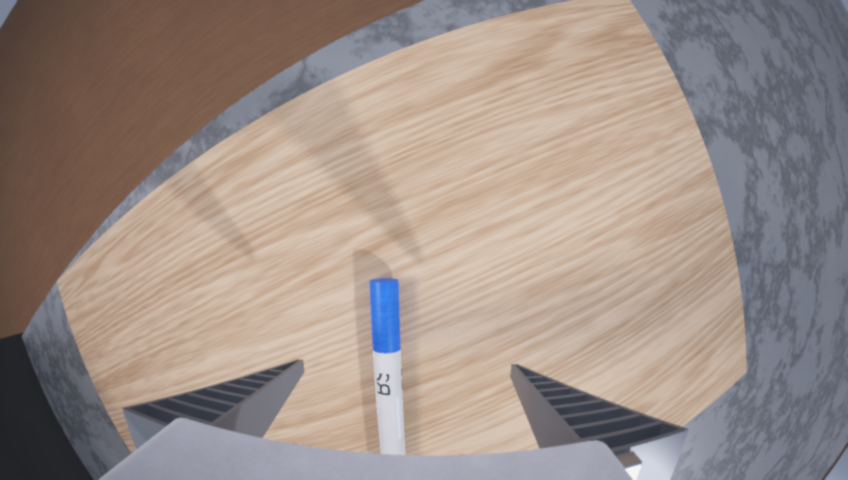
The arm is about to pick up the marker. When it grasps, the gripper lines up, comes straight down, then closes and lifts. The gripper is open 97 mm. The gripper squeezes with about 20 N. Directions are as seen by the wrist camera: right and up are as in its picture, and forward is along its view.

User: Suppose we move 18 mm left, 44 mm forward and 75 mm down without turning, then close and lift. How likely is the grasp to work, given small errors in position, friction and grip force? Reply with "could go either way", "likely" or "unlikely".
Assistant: likely

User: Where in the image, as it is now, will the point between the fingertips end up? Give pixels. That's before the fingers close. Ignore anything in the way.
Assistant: (382, 448)

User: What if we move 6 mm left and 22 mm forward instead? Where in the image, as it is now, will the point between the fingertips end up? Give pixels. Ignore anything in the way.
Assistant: (396, 356)

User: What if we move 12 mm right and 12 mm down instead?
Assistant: (431, 396)
